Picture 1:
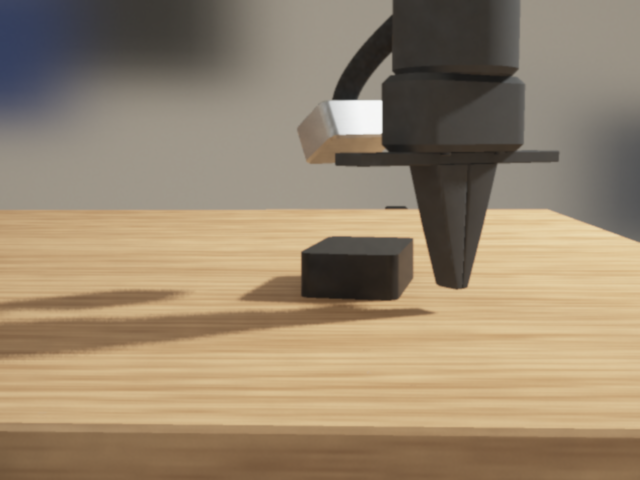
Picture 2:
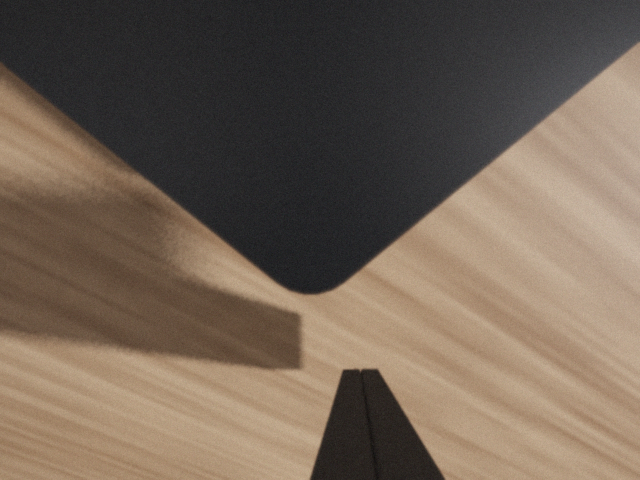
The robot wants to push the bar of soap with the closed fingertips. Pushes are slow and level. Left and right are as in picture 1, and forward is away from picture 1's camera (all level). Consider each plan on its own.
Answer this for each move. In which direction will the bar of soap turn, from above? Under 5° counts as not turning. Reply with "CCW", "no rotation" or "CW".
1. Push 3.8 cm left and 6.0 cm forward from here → CW
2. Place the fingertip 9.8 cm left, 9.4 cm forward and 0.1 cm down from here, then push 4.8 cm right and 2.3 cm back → no rotation
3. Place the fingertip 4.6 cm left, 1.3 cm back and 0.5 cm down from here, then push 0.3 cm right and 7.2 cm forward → no rotation
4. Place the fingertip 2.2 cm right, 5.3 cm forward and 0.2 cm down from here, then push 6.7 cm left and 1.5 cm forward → no rotation
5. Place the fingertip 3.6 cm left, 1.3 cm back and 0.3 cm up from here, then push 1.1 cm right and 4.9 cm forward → CCW
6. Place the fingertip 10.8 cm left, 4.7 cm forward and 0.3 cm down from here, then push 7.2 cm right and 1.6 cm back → CCW
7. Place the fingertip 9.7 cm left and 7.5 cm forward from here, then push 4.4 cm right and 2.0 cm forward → CW
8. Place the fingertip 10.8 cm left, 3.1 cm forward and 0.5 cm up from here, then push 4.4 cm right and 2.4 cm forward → CCW
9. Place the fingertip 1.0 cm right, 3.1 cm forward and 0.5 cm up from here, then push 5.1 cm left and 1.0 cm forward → CW
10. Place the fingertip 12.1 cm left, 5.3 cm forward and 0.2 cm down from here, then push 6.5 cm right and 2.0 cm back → CCW
